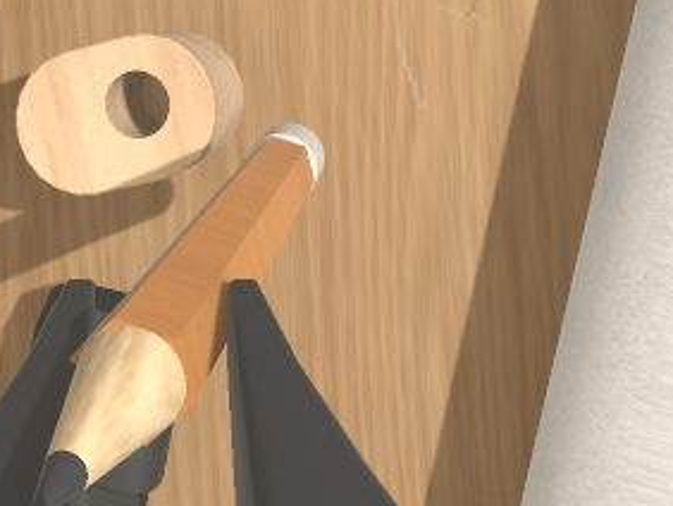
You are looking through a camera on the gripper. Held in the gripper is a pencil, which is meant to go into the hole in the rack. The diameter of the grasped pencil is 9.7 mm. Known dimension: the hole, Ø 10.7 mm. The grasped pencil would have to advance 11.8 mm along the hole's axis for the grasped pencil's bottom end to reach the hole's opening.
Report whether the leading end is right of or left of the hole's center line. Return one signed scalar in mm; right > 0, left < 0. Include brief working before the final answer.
Leading end at x=291, y=155, hole at x=136, y=104
Gap along the axis ≈ 11.8 mm
Pushed straight in, it lands at x=302, y=145
Its miss has a component of 165.8 px right
Scale that way ≈ 6.33 px/mm
Offset = 165.8 / 6.33 = 26.2 mm
=> 26.2

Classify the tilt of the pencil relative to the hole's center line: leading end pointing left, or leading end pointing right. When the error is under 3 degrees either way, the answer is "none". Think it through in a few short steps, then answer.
Leading end at x=291, y=155
50 mm back along its center line: x=224, y=248
If it were straight, that would be at x=218, y=215
The difference has a component of 6.5 px right
At about 9.57 px/mm, that's 6.5 / 9.57 = 0.7 mm
Its back end leans asin(0.7 / 50) = 1° that way, so its leading end points left
=> none

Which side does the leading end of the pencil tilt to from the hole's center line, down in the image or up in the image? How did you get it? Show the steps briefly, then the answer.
Leading end at x=291, y=155
50 mm back along its center line: x=224, y=248
If it were straight, that would be at x=218, y=215
The difference has a component of 32.8 px down in the image
At about 9.76 px/mm, that's 32.8 / 9.76 = 3.4 mm
Its back end leans asin(3.4 / 50) = 4° that way, so its leading end points up in the image
=> Up

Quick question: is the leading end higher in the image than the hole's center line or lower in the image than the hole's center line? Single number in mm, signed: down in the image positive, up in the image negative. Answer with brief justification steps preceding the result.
Leading end at x=291, y=155, hole at x=136, y=104
Gap along the axis ≈ 11.8 mm
Pushed straight in, it lands at x=302, y=145
Its miss has a component of 37.2 px down in the image
Scale that way ≈ 6.47 px/mm
Offset = 37.2 / 6.47 = 5.7 mm
=> 5.7

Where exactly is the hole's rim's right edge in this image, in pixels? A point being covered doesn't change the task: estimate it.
x=169, y=105

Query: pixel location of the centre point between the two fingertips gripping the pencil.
x=161, y=317

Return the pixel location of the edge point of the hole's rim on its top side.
x=136, y=70

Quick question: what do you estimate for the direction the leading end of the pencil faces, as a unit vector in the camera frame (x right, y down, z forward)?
[0.22, -0.07, 0.97]

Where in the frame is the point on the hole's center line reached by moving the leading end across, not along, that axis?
x=115, y=111
